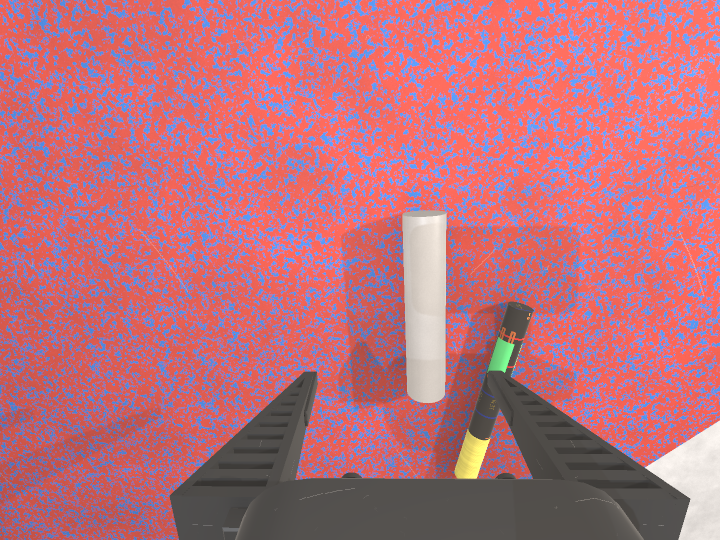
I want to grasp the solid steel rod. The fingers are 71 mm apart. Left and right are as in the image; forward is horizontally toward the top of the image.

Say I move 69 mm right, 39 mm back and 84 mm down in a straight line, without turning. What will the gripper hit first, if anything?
The solid steel rod
